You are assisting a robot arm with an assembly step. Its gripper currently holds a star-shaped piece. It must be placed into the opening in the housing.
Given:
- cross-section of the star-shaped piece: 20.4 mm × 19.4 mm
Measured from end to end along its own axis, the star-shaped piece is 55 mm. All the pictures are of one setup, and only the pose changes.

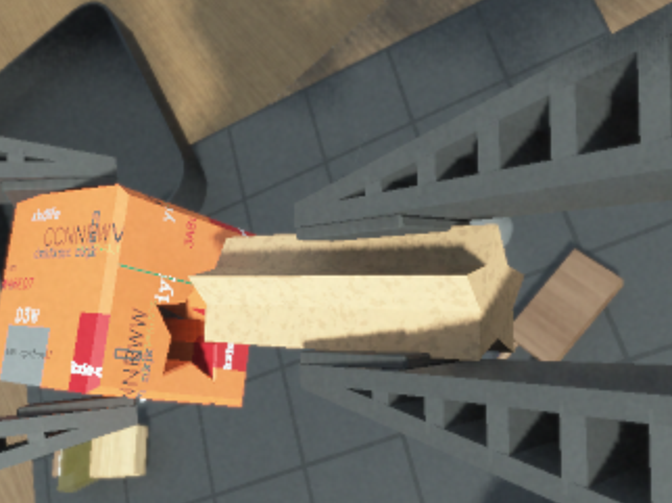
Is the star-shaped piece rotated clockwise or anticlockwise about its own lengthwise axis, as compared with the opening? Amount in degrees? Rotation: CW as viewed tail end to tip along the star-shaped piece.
Anticlockwise, 12 degrees
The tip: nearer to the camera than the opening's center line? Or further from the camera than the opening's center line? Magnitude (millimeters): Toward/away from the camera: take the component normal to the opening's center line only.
Nearer, 1 mm
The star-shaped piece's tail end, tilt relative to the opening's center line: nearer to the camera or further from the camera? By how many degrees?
0 degrees
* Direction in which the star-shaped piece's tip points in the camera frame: [-0.79, -0.02, 0.61]

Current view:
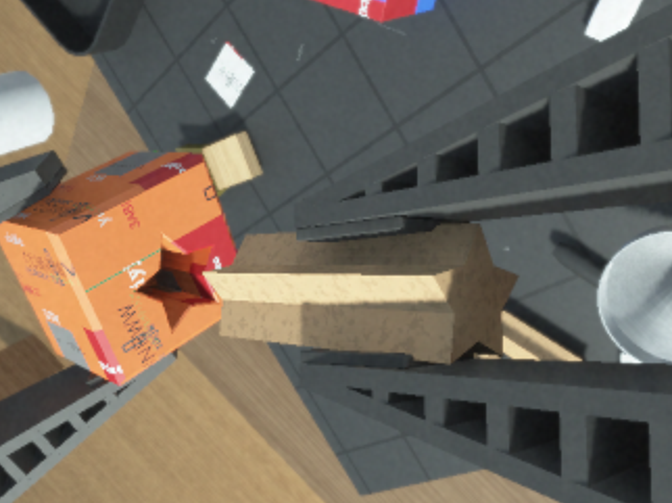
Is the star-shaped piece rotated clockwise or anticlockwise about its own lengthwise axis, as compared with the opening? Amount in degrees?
Clockwise, 28 degrees
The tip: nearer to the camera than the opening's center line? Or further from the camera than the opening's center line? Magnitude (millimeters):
Nearer, 3 mm
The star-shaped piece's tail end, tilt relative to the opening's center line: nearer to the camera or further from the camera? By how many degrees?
Nearer, 2 degrees
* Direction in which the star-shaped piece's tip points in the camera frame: [-0.67, -0.04, 0.74]

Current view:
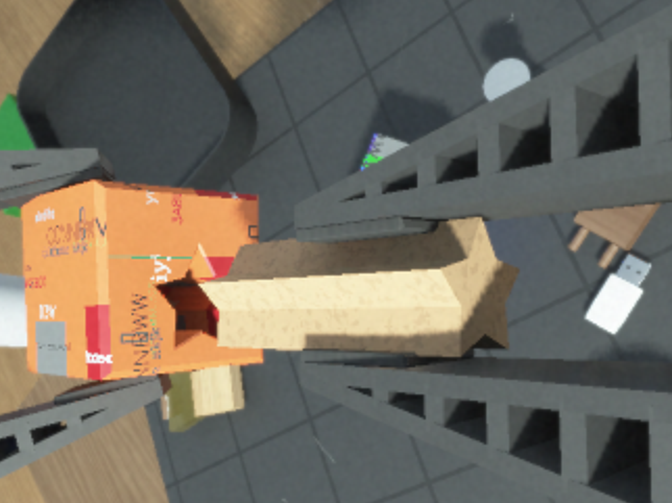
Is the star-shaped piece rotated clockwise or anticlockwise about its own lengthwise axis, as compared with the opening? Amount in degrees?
0 degrees
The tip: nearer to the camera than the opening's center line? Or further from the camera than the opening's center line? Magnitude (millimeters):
0 mm
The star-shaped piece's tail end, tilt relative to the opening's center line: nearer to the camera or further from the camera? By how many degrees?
0 degrees
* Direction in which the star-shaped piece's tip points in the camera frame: [-0.70, 0.02, 0.72]

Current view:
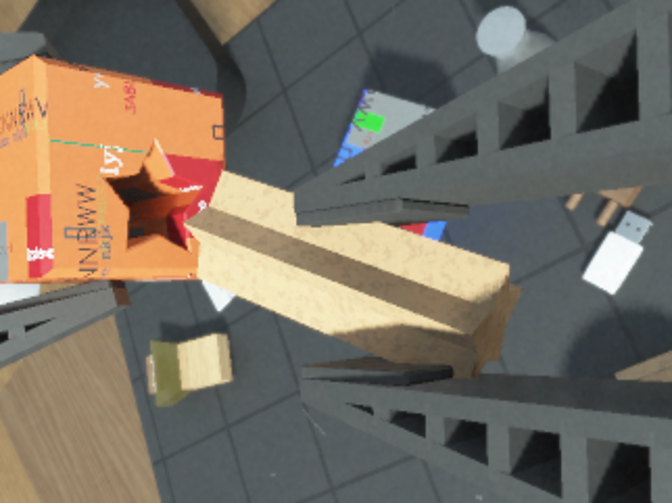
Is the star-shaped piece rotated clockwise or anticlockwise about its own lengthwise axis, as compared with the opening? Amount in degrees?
Anticlockwise, 17 degrees
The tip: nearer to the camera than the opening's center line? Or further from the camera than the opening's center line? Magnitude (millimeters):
Further, 6 mm
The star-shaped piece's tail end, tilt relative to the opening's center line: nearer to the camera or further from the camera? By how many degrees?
Further, 11 degrees
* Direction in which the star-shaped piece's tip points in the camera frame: [-0.82, -0.33, 0.47]

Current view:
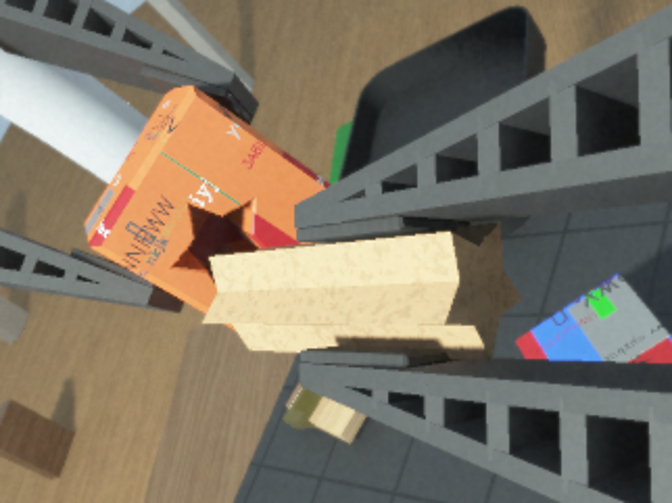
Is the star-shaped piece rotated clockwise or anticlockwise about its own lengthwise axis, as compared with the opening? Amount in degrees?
Anticlockwise, 1 degree
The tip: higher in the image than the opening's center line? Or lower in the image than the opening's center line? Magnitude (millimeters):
Lower, 8 mm
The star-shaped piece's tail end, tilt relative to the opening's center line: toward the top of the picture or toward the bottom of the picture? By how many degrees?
Up, 11 degrees
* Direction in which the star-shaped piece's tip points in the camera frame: [-0.70, 0.02, 0.72]

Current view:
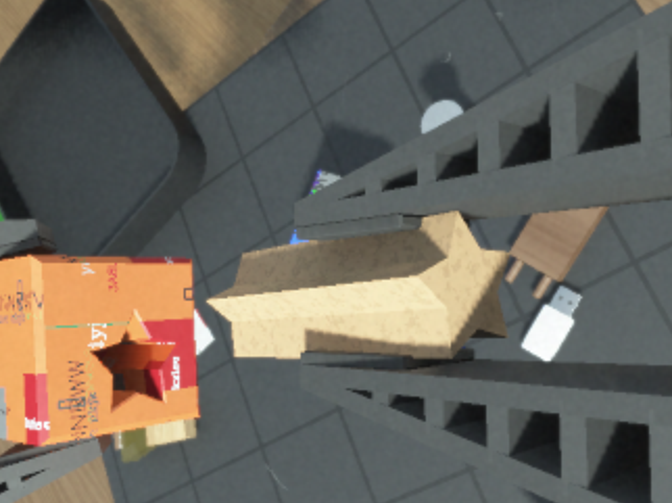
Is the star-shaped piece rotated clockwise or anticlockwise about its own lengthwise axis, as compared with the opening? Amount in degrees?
Anticlockwise, 9 degrees
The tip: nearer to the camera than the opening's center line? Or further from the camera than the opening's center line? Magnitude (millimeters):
Further, 6 mm
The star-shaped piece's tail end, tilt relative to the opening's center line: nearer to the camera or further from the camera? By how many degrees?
Nearer, 9 degrees
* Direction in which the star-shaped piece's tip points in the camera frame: [-0.62, 0.06, 0.78]

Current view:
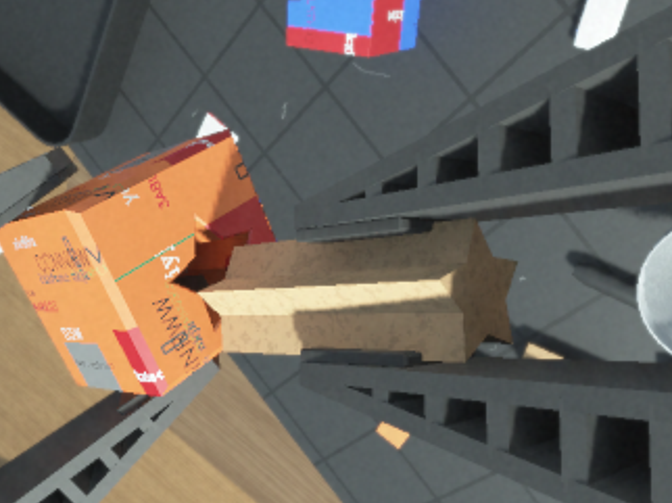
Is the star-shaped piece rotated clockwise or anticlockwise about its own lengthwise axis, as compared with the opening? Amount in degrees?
Clockwise, 20 degrees
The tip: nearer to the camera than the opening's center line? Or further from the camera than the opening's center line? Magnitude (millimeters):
Further, 3 mm
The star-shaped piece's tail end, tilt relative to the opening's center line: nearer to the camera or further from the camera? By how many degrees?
0 degrees
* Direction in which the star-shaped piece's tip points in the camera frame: [-0.70, 0.02, 0.72]

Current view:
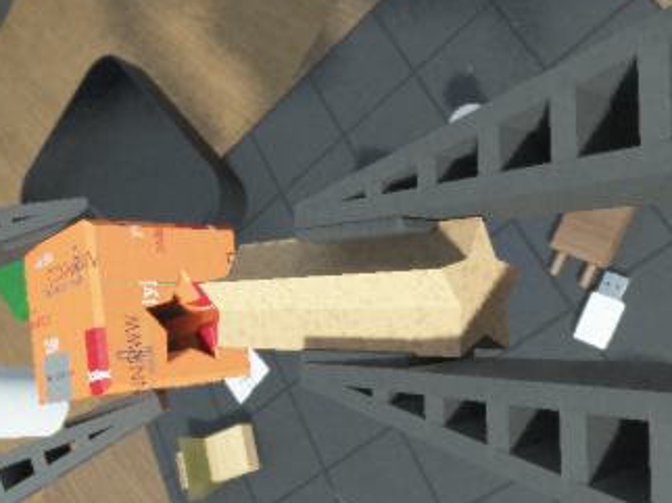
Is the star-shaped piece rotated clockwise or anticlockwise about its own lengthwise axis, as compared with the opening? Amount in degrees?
0 degrees
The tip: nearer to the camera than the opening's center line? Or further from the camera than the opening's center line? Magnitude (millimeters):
Nearer, 7 mm
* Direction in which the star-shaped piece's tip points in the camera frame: [-0.70, 0.02, 0.72]
